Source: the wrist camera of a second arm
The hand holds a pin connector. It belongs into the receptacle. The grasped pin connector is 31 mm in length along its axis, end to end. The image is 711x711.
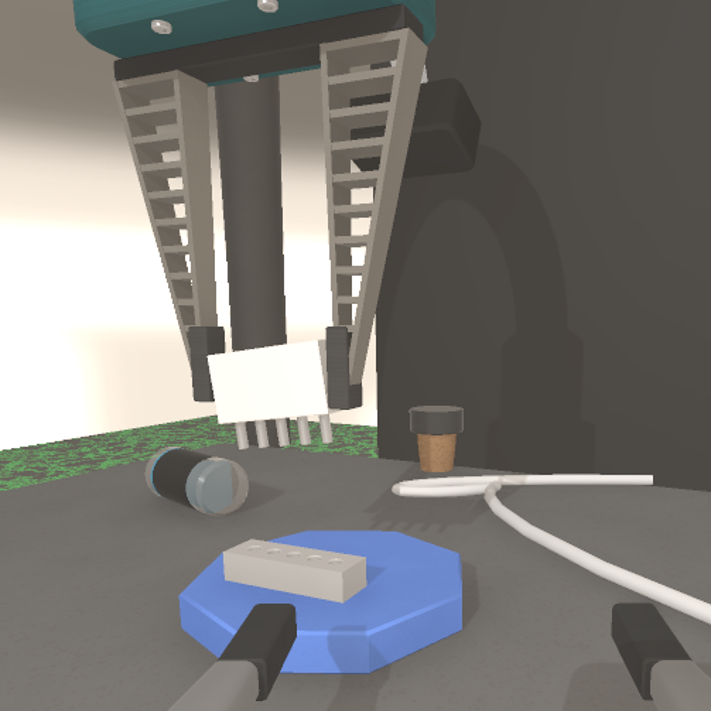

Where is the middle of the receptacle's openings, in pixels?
[293, 554]

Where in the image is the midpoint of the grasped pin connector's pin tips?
[284, 445]

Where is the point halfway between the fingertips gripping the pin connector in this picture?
[275, 403]

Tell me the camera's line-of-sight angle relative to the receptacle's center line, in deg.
70.3

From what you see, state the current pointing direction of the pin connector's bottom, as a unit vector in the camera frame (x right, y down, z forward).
[0.12, 0.98, 0.14]

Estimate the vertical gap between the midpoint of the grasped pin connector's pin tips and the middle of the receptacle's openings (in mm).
37

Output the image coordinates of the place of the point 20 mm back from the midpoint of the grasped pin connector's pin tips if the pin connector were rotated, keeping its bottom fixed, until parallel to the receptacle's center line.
[281, 382]

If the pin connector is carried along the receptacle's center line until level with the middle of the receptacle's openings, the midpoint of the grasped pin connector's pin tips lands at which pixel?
[289, 556]

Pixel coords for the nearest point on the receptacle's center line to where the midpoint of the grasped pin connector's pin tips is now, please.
[288, 444]

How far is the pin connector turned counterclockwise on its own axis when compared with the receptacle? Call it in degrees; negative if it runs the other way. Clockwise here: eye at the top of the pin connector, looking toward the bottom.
1.5

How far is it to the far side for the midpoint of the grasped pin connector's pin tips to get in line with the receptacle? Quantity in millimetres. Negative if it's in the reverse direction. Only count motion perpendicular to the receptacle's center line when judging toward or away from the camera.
2

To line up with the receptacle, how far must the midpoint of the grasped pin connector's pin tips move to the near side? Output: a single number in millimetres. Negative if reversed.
-2

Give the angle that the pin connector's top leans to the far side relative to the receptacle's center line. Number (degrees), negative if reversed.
4.2

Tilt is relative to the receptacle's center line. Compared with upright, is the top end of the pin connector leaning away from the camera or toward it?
away

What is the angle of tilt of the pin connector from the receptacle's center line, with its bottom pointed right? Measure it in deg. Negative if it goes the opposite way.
6.1

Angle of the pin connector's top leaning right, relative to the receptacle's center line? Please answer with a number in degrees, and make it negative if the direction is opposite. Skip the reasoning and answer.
-6.1
